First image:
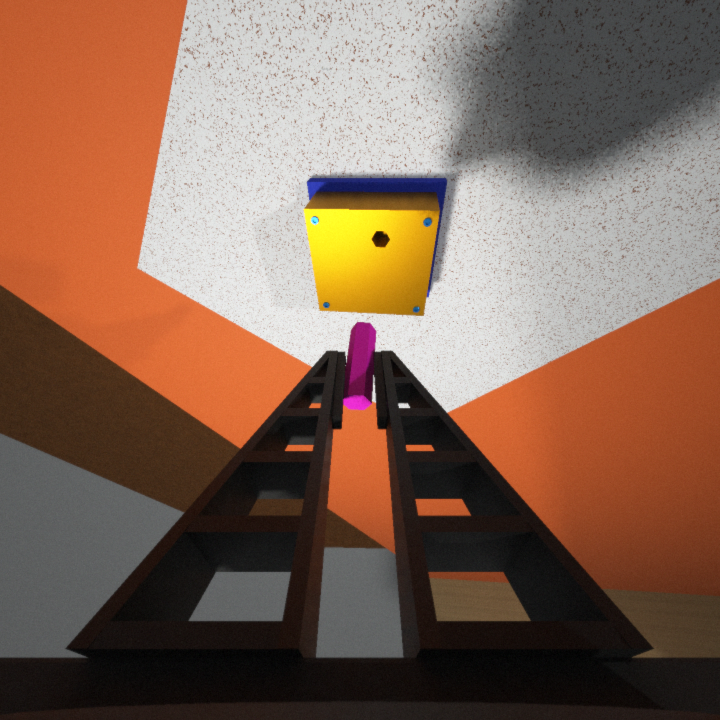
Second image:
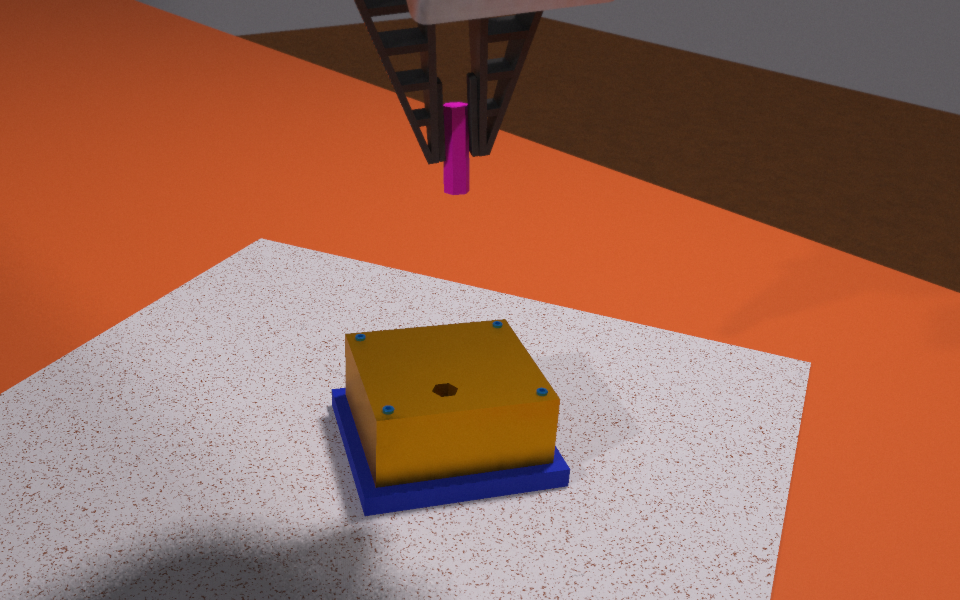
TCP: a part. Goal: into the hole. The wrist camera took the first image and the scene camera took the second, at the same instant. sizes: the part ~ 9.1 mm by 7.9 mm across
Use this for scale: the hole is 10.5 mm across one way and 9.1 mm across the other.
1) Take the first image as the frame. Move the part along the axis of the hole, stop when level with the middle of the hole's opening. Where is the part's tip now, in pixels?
(380, 234)
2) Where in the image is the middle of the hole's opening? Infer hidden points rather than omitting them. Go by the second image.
(445, 389)
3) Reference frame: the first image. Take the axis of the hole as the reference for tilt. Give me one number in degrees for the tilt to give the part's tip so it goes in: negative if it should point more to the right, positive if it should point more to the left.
-3°
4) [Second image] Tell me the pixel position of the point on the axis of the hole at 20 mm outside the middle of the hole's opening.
(447, 344)
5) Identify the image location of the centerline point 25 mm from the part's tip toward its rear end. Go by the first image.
(357, 389)
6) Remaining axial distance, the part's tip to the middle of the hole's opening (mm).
81.6 mm
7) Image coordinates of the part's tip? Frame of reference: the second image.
(456, 191)
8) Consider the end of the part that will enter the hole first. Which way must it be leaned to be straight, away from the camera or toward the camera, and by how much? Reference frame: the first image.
Away from the camera, 4°
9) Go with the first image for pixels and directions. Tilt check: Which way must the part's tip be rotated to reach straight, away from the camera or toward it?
The tip must be rotated 4° away from the camera.
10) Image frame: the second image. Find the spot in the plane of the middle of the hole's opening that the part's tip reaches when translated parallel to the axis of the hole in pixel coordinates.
(446, 393)
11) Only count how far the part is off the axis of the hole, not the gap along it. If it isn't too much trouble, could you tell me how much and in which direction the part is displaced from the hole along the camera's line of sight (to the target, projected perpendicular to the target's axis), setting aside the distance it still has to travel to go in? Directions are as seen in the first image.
2.9 mm toward the camera
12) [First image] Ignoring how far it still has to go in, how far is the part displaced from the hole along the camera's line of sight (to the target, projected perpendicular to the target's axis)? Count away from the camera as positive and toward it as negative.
-2.9 mm
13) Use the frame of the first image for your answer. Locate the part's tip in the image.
(363, 330)
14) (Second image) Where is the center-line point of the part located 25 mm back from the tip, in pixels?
(455, 119)
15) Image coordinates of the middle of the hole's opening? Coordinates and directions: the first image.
(380, 239)
